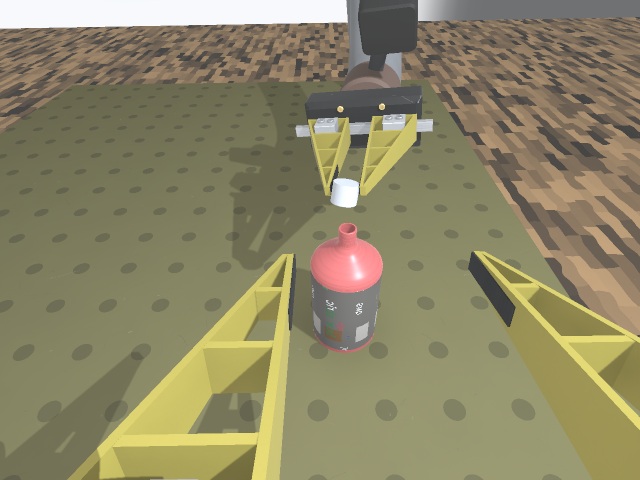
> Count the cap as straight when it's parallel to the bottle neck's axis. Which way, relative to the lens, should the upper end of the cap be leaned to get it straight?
Toward the lens
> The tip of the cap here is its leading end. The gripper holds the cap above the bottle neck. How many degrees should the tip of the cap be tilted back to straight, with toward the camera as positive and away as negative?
-16°
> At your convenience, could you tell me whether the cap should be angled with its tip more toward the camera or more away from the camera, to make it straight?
Away
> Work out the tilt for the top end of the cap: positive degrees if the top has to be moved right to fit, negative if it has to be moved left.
-7°
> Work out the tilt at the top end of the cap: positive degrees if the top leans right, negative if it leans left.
+7°
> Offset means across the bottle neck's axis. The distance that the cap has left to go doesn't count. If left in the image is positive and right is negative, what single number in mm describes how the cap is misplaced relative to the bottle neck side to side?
+3.6 mm
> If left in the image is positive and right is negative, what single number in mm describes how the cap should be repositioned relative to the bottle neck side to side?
-3.6 mm
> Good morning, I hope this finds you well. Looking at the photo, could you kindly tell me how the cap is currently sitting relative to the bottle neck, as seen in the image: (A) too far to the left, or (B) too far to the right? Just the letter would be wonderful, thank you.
A
